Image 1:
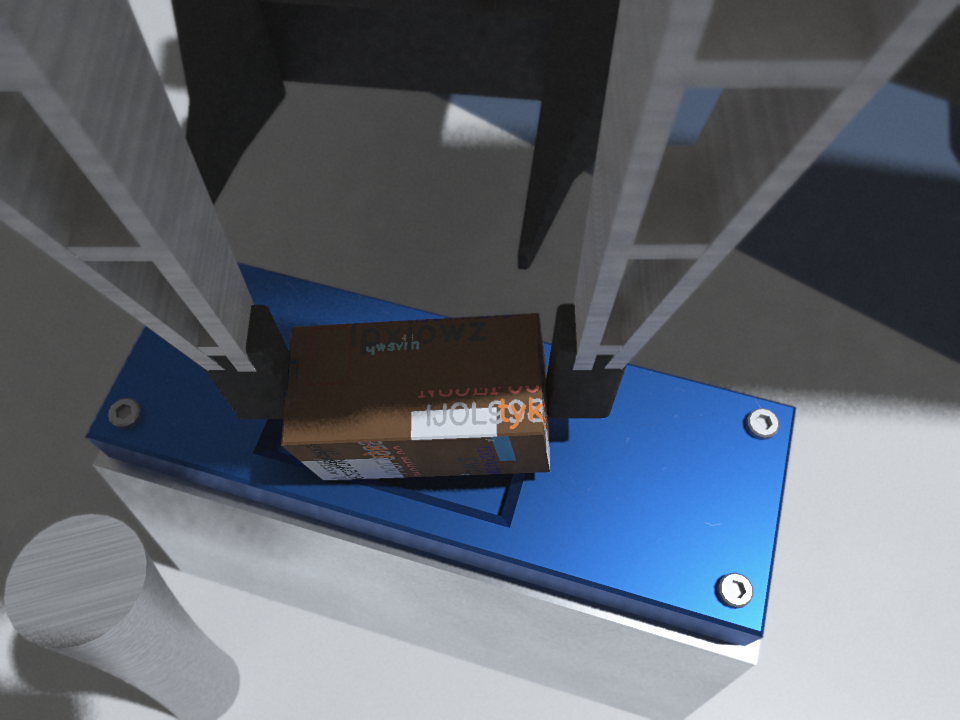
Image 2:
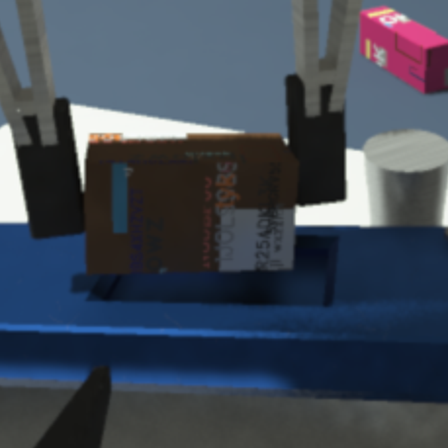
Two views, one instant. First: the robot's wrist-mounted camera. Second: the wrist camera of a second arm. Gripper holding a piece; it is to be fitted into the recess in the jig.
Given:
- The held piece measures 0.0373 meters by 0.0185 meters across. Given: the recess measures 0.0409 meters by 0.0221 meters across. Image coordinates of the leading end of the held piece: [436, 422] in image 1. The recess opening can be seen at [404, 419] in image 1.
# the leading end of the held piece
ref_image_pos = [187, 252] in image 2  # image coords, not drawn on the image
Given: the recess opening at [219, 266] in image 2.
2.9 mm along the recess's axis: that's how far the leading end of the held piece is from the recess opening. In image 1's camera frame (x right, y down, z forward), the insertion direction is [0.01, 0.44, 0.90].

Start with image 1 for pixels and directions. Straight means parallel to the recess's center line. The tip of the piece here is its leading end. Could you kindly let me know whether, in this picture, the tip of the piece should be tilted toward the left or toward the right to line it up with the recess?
The tip should be tilted toward the left.
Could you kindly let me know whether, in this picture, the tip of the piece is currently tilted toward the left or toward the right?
The tip is tilted toward the right.
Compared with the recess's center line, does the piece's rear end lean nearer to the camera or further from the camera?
nearer
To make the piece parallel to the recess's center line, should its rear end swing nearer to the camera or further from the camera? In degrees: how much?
further, 3 degrees
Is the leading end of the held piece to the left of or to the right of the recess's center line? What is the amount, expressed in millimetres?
right, 5.2 mm
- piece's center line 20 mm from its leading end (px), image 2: [189, 152]
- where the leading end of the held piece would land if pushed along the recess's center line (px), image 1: [437, 428]
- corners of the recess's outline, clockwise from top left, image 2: [132, 237], [329, 240], [322, 300], [98, 295]
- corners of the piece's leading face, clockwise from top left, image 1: [330, 376], [546, 365], [550, 472], [324, 480]
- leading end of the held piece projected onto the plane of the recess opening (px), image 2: [189, 265]
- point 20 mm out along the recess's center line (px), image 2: [210, 170]
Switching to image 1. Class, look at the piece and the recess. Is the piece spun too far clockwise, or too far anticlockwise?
anticlockwise
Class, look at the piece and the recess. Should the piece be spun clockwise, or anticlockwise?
clockwise
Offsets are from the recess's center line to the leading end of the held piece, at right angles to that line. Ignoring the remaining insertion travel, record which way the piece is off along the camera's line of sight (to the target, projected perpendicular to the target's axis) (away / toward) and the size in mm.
Toward, 2.9 mm
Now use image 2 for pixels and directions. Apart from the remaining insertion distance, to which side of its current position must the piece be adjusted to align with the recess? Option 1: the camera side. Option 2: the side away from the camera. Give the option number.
1
